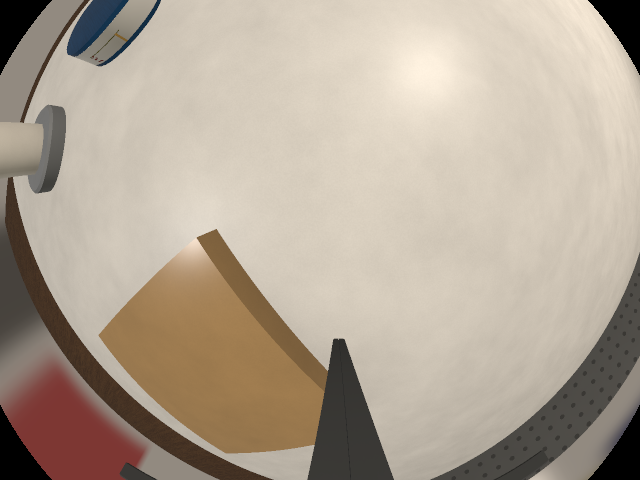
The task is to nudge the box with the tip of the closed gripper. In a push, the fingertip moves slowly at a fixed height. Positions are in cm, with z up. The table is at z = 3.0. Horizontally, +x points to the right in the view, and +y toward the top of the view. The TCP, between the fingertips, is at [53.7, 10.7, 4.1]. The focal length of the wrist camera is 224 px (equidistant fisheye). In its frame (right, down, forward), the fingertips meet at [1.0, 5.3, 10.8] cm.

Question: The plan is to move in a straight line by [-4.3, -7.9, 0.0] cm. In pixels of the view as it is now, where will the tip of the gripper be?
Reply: [274, 416]

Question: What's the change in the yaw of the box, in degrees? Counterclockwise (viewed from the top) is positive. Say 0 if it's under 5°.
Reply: -26

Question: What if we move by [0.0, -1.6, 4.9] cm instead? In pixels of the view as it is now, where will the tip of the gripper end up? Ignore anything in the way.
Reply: [341, 440]

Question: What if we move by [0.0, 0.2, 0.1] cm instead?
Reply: [338, 339]
